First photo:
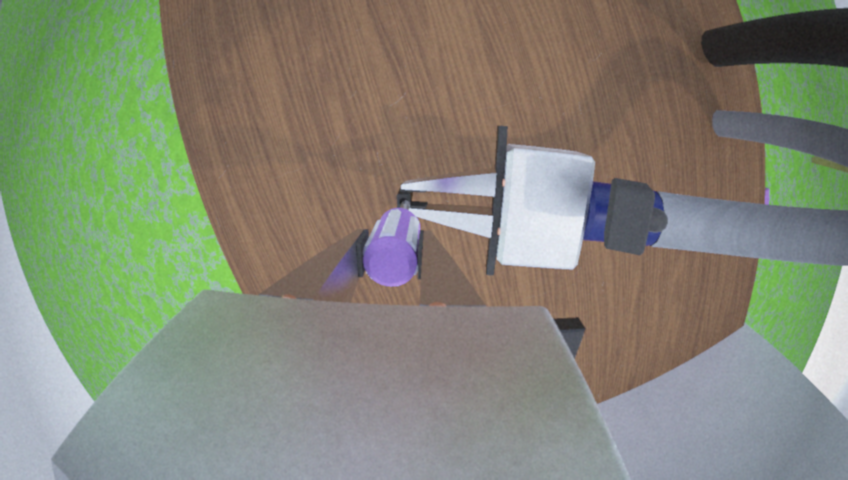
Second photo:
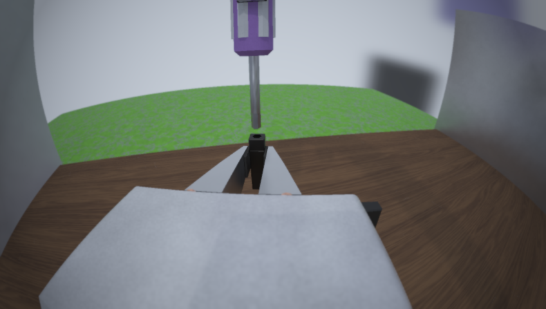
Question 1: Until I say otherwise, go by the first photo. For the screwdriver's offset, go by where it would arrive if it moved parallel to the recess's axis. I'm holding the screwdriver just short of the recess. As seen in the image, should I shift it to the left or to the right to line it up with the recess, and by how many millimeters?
To the left, 2.1 mm
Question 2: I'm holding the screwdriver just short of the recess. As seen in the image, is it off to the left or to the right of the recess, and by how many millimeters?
To the right, 2.1 mm
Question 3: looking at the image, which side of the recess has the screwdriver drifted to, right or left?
right
